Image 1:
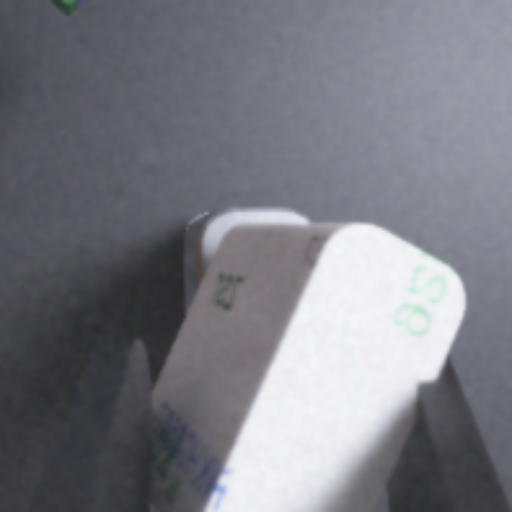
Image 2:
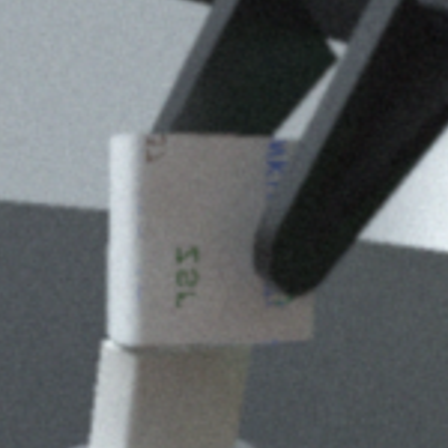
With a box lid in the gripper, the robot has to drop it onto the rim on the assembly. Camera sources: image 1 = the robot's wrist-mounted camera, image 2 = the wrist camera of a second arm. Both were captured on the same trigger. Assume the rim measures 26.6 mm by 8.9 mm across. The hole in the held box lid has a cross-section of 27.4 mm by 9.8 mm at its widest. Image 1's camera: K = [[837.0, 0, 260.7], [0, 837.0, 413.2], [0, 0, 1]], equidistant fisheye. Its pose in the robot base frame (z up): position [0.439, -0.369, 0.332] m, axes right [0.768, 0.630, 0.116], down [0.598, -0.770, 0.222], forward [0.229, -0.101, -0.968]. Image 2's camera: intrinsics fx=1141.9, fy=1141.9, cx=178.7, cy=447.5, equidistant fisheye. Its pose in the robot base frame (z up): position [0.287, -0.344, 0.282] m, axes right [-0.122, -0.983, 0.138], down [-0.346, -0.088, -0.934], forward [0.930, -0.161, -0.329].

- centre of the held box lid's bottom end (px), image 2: (212, 339)

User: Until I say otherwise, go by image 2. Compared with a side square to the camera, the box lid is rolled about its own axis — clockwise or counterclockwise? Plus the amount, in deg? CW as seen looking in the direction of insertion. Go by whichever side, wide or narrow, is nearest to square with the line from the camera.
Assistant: counterclockwise, 23.2 degrees

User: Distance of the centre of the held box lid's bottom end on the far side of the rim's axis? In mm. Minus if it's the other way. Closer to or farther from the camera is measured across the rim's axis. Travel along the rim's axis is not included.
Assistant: -4

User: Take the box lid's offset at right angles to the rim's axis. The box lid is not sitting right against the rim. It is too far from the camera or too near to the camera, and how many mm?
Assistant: Too near to the camera, by 4 mm.
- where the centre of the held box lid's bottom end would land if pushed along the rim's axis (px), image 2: (210, 353)

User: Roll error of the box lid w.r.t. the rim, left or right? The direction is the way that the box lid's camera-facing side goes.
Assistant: left
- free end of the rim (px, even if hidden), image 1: (279, 356)
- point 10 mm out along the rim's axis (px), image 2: (189, 280)
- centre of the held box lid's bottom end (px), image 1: (226, 363)
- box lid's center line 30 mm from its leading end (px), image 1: (327, 426)

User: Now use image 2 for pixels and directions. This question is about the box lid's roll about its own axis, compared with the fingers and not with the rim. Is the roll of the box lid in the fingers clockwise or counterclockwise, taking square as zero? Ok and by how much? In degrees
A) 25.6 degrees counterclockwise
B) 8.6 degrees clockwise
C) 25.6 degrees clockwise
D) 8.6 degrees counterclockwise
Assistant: C
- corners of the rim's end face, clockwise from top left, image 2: (99, 342), (214, 329), (255, 343), (140, 358)
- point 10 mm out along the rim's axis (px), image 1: (292, 371)

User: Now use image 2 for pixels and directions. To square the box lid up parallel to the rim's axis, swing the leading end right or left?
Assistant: left

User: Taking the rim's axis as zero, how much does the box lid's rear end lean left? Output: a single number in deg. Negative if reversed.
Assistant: 7.8
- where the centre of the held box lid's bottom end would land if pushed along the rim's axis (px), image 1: (225, 360)
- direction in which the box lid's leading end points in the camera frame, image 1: [-0.30, -0.22, 0.93]

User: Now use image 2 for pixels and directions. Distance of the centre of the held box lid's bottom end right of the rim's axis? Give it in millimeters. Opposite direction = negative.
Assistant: 5

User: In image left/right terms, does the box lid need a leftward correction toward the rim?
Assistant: Yes

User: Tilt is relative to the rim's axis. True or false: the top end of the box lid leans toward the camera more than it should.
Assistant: False
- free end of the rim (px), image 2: (180, 342)
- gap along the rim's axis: 2 mm
